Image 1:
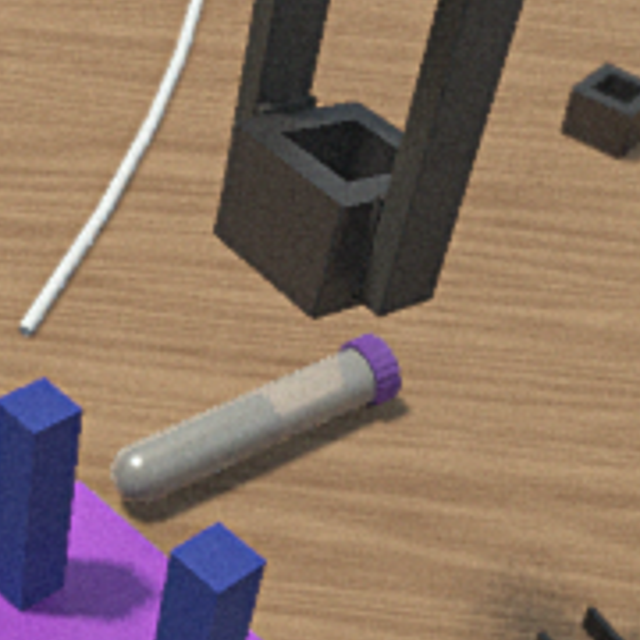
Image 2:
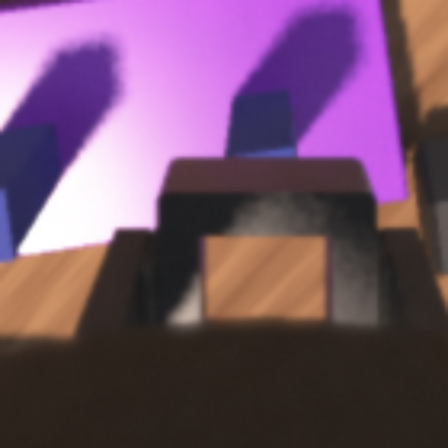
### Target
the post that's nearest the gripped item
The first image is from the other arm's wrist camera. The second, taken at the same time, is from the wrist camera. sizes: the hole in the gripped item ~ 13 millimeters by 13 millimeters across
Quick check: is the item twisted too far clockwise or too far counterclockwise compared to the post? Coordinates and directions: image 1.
clockwise
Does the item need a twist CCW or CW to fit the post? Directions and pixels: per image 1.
It needs an 8.4° twist CCW.
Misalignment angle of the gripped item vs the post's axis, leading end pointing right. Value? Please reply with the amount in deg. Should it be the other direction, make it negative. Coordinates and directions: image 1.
-1.8
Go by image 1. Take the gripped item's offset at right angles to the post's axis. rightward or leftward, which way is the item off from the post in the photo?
rightward
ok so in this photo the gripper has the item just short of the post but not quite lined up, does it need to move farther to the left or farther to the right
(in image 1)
farther to the left
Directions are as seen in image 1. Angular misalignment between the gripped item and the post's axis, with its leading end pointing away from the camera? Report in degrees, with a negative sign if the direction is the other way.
-1.4
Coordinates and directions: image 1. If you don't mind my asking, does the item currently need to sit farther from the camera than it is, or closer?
closer
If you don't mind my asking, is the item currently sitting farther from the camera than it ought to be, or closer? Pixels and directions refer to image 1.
farther
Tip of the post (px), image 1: (218, 556)
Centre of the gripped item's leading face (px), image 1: (321, 259)
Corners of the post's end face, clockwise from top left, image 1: (169, 551), (218, 520), (266, 560), (218, 593)
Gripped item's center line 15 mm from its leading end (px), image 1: (348, 160)
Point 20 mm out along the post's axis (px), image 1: (238, 462)
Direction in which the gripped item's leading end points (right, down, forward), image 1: [-0.19, 0.79, 0.58]
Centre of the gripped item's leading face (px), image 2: (265, 257)
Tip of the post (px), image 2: (263, 188)
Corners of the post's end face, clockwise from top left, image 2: (223, 157), (294, 147), (304, 218), (233, 228)
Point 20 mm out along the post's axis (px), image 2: (263, 227)
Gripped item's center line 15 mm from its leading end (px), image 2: (266, 300)
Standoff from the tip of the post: 54.1 mm
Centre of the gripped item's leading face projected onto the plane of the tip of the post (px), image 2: (266, 141)
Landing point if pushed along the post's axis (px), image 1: (254, 541)
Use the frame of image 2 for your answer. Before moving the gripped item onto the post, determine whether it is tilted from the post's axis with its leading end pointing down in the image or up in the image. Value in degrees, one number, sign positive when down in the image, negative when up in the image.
+2.3
